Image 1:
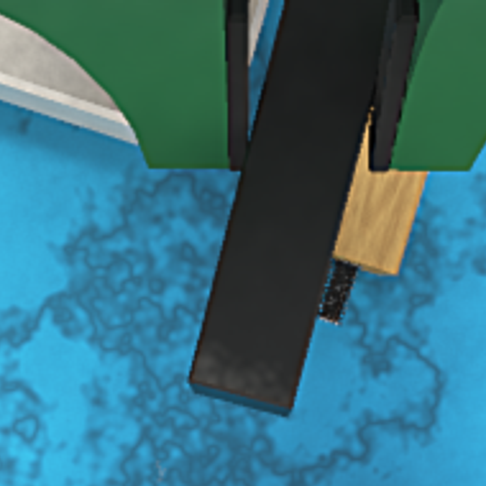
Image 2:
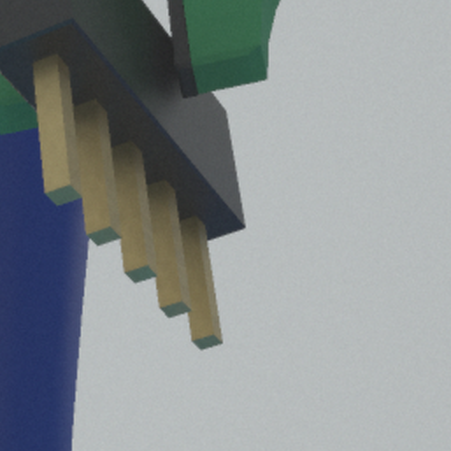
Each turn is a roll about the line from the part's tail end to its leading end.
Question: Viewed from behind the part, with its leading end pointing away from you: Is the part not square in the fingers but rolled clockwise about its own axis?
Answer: yes

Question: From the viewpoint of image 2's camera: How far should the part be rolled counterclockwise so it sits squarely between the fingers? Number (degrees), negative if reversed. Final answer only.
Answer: -14

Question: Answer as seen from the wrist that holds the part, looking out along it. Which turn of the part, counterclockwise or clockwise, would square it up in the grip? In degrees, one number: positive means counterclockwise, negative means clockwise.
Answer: 14
